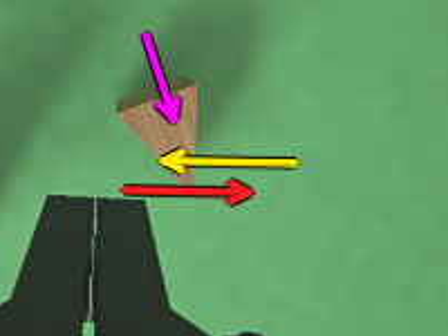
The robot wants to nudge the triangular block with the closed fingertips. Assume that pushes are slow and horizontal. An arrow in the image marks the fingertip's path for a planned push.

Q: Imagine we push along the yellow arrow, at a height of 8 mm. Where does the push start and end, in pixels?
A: From (294, 163) to (164, 160)

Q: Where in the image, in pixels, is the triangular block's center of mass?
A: (164, 123)

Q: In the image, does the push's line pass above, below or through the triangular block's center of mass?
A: Below it

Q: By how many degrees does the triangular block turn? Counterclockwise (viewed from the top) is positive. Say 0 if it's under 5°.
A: -52
